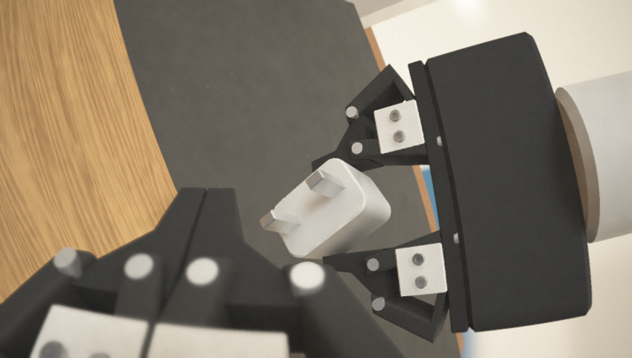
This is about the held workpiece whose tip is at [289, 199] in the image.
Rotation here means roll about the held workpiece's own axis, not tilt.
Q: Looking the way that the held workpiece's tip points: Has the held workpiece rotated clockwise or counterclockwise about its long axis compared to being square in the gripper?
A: clockwise

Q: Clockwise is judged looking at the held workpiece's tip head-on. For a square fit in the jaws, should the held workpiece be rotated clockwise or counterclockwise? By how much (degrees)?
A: clockwise, 28°

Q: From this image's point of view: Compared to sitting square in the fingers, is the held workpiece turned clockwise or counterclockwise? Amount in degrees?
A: counterclockwise, 28°

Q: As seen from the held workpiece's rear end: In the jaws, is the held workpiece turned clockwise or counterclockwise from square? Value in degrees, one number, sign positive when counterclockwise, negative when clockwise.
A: -28
